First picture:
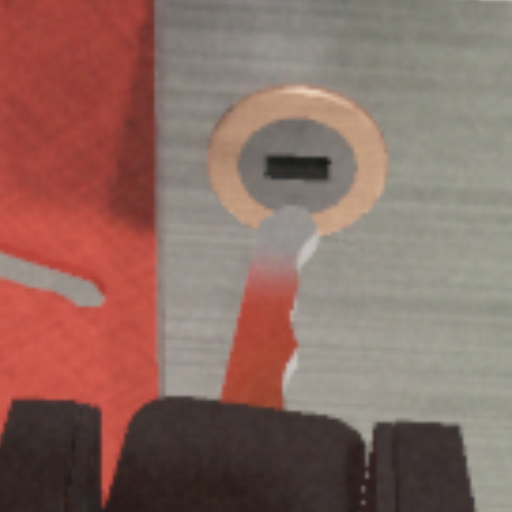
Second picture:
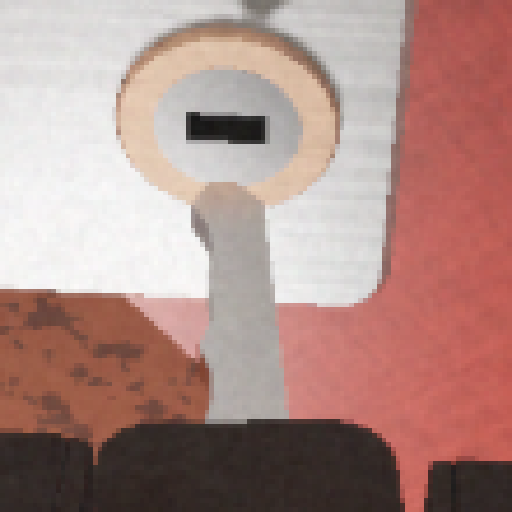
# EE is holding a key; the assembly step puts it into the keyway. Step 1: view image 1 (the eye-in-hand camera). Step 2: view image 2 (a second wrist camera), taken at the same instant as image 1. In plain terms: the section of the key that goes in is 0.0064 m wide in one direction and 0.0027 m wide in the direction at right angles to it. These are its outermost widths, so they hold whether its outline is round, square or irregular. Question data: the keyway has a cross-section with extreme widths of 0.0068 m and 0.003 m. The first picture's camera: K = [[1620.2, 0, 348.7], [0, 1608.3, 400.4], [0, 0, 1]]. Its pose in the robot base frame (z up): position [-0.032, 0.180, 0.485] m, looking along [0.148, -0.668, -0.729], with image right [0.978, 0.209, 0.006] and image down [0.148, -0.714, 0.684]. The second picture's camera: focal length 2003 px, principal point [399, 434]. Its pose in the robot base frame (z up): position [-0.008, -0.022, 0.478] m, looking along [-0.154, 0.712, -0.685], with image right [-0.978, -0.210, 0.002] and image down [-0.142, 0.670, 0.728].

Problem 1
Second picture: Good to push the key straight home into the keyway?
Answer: Not yet. Swing the key's back end 6 degrees left and 3 degrees farther from the camera, pivoting on its leading end. Then push it straight in.
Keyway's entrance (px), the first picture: [297, 167]
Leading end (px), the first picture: [295, 216]
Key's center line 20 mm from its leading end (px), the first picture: [267, 353]
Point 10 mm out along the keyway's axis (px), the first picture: [295, 225]
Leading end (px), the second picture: [221, 193]
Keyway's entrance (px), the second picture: [227, 128]
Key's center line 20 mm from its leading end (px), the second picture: [235, 358]
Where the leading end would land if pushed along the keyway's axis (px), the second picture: [227, 128]
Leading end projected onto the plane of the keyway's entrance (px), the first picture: [297, 168]
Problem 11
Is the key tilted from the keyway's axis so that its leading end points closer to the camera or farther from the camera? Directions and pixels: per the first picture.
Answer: Closer
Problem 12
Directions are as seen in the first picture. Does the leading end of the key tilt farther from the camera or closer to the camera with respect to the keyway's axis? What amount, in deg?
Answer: 3 degrees closer
